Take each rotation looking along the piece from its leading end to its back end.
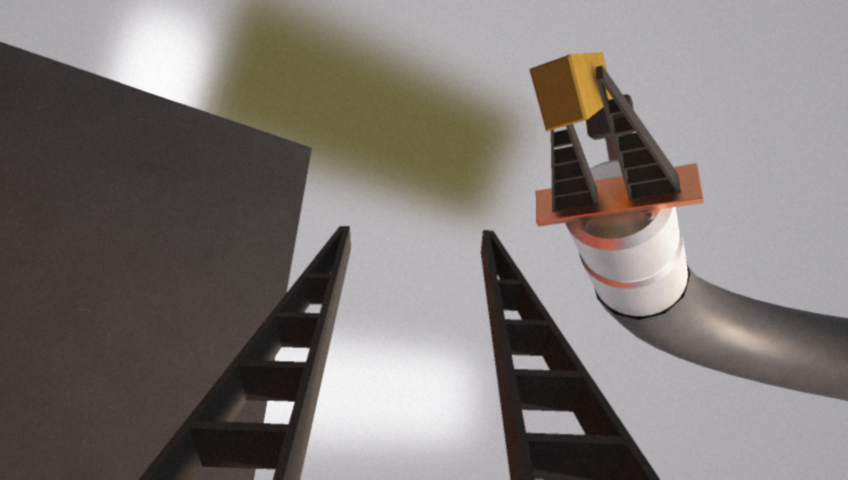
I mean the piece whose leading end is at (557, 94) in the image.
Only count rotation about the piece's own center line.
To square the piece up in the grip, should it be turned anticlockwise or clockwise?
Clockwise
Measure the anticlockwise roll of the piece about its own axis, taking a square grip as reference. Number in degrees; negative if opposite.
4
